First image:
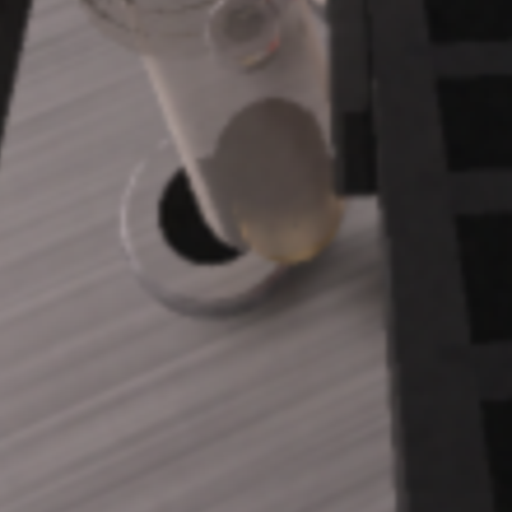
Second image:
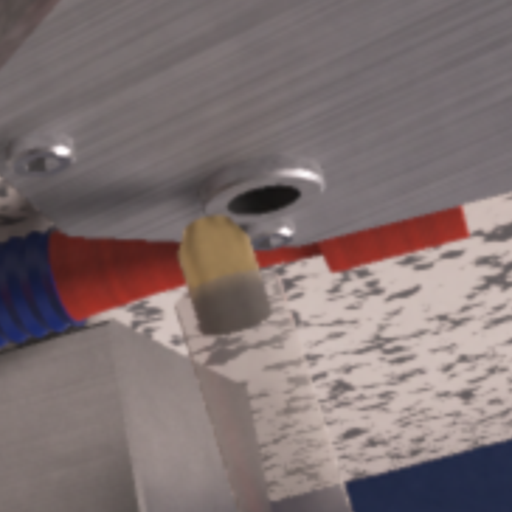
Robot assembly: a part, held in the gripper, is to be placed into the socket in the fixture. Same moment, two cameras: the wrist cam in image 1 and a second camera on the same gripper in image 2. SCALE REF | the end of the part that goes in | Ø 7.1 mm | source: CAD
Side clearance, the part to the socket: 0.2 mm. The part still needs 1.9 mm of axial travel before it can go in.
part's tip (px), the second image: [206, 225]
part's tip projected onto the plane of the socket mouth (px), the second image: [203, 208]
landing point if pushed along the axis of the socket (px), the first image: [297, 237]
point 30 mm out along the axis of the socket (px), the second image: [327, 496]
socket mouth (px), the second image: [264, 200]
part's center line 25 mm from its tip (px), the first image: [227, 33]
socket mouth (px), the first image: [212, 210]
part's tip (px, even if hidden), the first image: [296, 224]
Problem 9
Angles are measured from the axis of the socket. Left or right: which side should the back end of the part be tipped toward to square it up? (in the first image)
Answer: Right
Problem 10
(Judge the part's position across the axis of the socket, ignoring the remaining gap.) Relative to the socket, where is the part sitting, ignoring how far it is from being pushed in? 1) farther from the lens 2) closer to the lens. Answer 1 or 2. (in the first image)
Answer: 2
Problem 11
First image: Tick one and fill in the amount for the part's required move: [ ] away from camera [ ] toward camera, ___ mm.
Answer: Away from camera, 3.0 mm
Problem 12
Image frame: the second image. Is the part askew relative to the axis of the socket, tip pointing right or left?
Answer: left
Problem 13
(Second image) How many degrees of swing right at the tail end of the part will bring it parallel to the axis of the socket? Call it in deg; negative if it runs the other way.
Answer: -6
